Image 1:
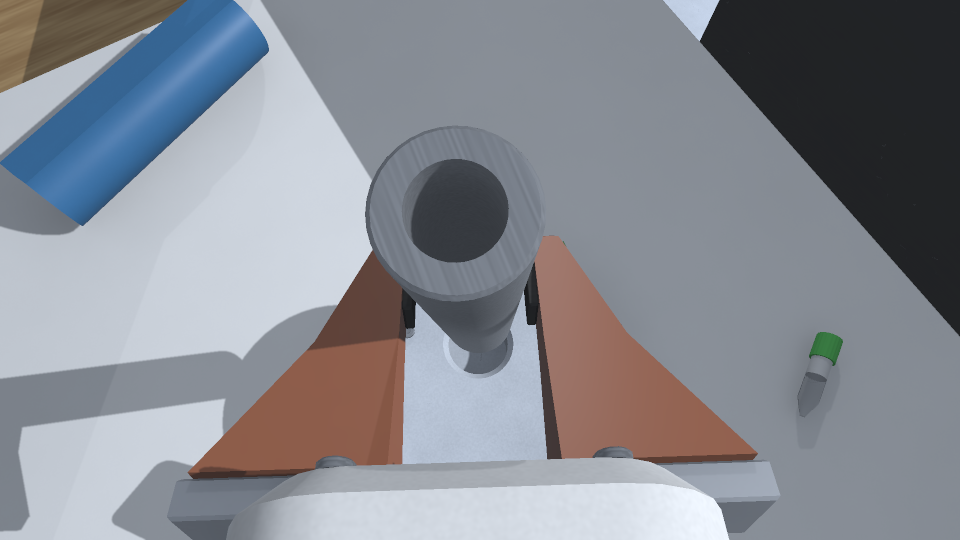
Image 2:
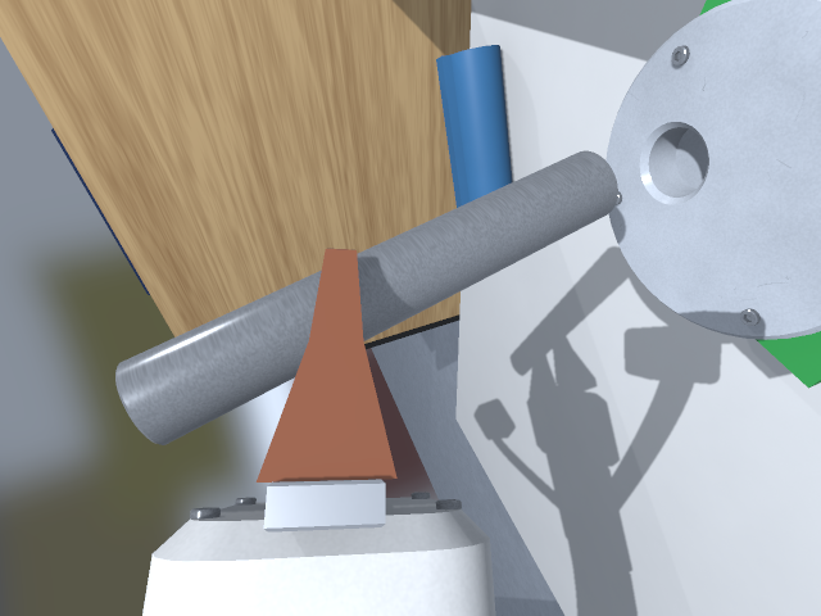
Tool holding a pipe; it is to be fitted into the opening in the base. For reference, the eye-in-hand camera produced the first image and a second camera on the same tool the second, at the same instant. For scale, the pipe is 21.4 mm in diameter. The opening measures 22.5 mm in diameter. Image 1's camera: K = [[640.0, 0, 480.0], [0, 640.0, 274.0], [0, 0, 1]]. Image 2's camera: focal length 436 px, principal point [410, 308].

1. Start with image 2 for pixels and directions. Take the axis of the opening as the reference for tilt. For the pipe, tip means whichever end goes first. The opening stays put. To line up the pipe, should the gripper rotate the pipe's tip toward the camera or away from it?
Rotate the tip 3.3° toward the camera.
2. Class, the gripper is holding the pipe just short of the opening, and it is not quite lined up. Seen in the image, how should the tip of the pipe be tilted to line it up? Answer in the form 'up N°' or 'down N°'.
down 9.9°
